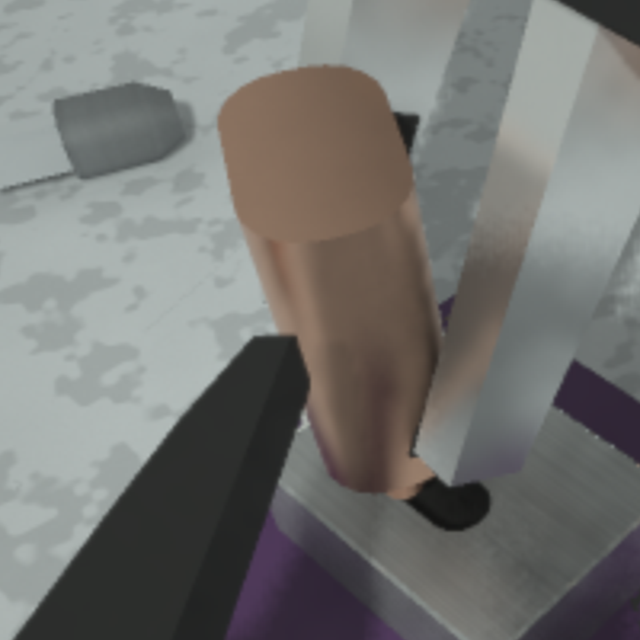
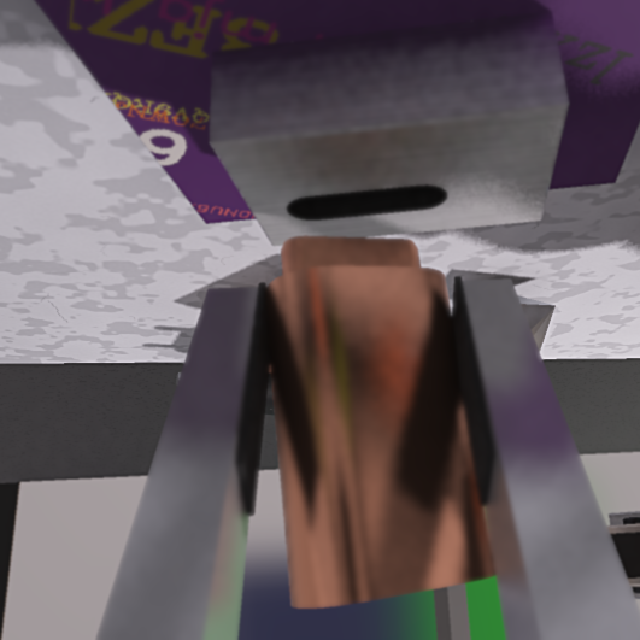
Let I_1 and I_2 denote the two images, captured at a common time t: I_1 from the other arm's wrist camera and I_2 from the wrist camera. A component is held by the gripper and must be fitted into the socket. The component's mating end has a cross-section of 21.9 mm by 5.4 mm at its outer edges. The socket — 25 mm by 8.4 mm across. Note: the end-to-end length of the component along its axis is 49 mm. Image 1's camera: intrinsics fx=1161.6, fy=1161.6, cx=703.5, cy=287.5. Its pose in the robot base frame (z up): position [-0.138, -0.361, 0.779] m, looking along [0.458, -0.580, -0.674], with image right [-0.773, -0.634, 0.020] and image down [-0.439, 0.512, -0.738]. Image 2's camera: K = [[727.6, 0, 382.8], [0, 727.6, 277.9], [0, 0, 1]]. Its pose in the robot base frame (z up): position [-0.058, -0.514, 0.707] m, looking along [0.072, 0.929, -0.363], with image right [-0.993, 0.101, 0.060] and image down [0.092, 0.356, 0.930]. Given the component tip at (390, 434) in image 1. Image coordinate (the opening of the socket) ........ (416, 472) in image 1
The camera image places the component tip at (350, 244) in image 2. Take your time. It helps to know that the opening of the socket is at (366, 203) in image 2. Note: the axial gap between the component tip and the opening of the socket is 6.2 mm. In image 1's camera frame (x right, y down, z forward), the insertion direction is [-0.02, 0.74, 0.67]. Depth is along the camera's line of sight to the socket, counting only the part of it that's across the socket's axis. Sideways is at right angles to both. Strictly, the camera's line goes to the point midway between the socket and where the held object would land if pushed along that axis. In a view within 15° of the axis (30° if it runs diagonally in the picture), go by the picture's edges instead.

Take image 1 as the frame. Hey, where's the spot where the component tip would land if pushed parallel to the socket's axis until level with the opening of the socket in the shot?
(397, 464)

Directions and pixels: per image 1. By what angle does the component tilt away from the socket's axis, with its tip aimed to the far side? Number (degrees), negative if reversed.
5

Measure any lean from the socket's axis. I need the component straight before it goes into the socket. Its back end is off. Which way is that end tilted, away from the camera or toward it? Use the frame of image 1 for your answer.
Toward the camera.

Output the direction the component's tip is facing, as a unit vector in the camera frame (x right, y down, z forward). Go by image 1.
[-0.04, 0.68, 0.73]

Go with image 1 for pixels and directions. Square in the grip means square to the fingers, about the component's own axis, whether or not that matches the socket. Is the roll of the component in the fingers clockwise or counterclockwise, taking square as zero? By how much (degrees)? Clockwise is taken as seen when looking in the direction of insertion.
Clockwise, 22°

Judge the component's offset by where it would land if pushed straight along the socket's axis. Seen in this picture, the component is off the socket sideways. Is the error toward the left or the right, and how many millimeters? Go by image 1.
Toward the left, 2 mm

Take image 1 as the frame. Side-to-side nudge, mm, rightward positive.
2 mm

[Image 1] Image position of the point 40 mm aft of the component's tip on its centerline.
(330, 211)

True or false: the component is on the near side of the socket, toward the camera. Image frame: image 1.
False

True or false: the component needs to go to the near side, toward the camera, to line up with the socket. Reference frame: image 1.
True

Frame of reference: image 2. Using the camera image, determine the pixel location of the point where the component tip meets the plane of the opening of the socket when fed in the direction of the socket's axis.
(349, 207)

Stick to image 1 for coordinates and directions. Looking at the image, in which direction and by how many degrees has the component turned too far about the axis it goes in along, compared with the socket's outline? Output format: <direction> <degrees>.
clockwise 28

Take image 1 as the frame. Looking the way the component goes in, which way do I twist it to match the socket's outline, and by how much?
Counterclockwise, 28°

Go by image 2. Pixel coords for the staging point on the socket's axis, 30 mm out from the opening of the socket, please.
(378, 396)

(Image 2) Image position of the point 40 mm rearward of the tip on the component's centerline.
(386, 518)

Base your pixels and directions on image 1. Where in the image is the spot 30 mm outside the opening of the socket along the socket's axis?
(378, 308)

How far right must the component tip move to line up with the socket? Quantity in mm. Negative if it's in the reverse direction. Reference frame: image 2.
3
